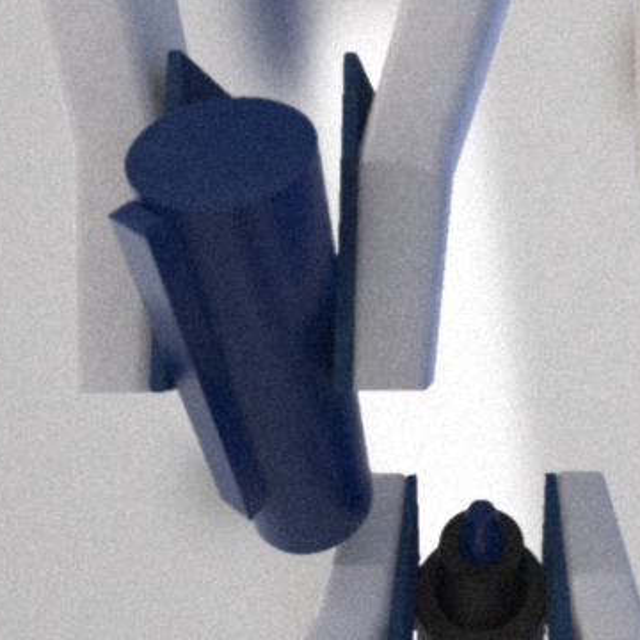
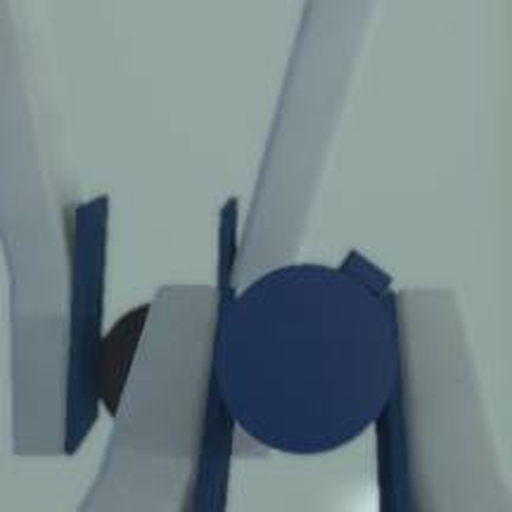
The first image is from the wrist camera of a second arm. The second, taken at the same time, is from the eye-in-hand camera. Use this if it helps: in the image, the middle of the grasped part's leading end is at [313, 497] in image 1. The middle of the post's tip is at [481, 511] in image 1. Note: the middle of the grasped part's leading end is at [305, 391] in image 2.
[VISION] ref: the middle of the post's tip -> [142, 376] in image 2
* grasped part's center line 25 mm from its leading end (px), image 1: [283, 381]
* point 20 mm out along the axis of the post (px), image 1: [482, 406]
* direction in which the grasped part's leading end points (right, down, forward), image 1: [-0.03, 0.74, 0.67]
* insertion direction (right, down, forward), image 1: [-0.02, 0.82, 0.57]
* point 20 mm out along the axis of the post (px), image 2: [118, 389]
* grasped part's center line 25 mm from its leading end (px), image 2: [305, 379]
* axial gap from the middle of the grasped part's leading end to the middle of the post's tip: 1 mm
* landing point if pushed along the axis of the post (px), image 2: [305, 390]
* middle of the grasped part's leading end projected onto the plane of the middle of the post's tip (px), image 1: [314, 502]
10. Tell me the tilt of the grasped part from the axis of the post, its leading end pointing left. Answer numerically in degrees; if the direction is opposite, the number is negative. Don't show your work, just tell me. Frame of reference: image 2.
0
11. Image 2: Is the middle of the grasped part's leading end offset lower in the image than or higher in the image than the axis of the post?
lower
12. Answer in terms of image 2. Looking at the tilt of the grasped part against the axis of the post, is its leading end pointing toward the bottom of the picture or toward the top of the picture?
down
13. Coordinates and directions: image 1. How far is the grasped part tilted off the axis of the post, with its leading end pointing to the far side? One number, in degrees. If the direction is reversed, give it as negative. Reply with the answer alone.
7
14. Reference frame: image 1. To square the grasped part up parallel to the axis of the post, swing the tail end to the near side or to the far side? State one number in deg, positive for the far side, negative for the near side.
7
